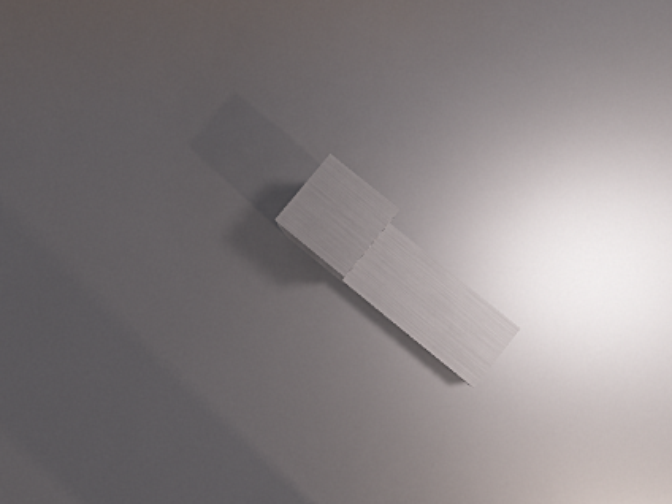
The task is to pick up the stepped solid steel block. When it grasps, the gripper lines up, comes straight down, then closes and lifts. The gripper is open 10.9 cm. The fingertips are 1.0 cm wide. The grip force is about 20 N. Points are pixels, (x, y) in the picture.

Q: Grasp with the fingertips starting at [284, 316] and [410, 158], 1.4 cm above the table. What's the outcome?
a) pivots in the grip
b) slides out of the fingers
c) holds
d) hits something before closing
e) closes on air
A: c
